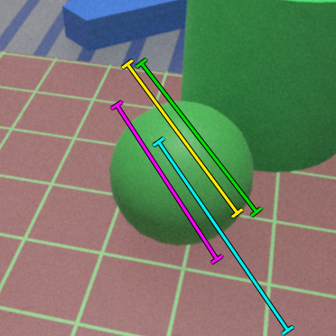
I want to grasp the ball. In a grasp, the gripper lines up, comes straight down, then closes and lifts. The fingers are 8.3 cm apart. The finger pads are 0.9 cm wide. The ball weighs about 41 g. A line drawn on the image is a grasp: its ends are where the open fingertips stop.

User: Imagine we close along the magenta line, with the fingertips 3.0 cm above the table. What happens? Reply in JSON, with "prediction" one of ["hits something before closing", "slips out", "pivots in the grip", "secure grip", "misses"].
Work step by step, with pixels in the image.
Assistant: Open fingertips: [116, 105] and [216, 259]
Way in: clear.
The fingers overlap it by 2.0 cm from their tips.
Width at the pads: 4.8 cm
Once gripped, the pads press on it about 20° from head-on.
Weight: about 41 g
Center of mass: [180, 174], 0.9 cm horizontally from the middle of where it's gripped
The pads can hold that.
Answer: {"prediction": "secure grip"}
